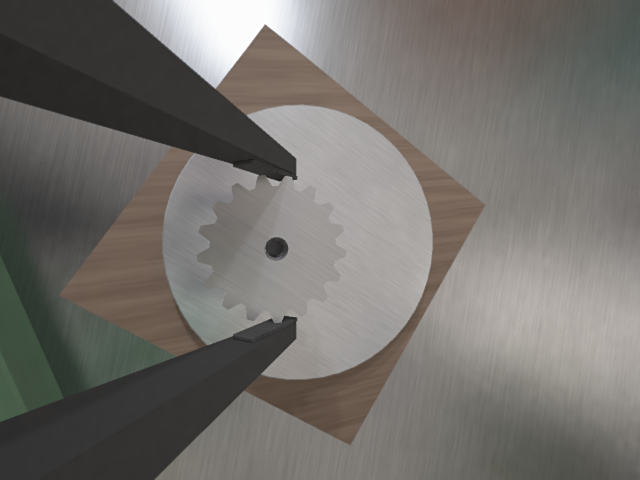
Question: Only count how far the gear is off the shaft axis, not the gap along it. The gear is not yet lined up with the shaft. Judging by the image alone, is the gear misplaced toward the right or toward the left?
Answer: Toward the left
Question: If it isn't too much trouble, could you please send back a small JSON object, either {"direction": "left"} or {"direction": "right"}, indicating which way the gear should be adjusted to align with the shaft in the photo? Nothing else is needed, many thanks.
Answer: {"direction": "right"}
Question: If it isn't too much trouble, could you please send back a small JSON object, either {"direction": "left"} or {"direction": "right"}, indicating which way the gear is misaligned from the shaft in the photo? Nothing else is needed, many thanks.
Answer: {"direction": "left"}
